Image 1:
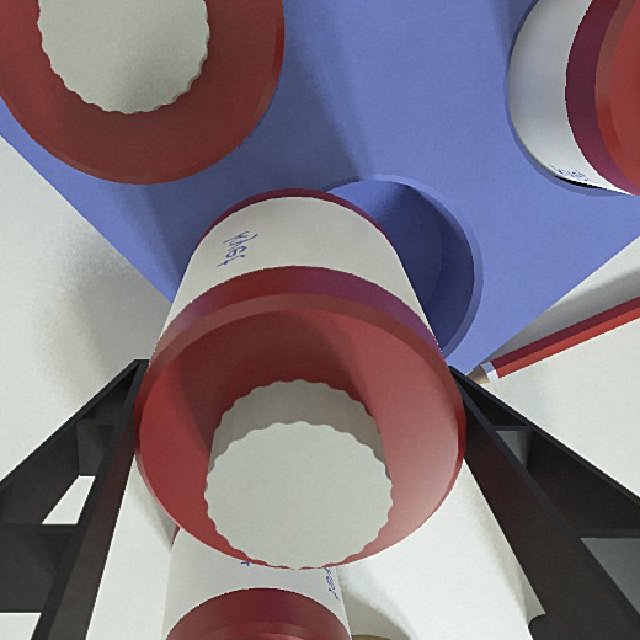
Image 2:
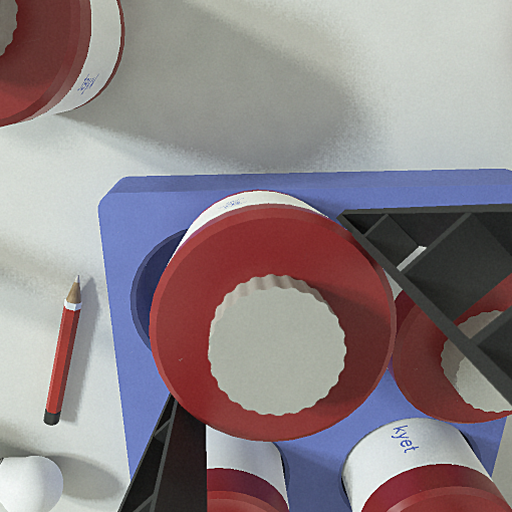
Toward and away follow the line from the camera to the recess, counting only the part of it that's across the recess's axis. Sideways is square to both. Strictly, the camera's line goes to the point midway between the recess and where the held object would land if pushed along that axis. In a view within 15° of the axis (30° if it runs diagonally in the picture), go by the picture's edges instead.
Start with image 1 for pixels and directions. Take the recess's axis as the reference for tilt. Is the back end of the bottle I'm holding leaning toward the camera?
No.
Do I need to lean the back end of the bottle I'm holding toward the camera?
Yes.
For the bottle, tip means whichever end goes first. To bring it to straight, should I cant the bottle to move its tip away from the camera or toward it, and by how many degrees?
Tip away from the camera, 3°
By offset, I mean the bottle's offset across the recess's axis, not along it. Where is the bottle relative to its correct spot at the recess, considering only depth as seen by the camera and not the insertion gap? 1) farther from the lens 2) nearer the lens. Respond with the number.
2
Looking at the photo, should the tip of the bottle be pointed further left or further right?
It should be pointed further left.
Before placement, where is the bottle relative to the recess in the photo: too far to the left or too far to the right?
It's too far to the left.
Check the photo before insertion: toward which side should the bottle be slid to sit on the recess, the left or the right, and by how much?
The right, 20 mm
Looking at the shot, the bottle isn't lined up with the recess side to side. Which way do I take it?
Right
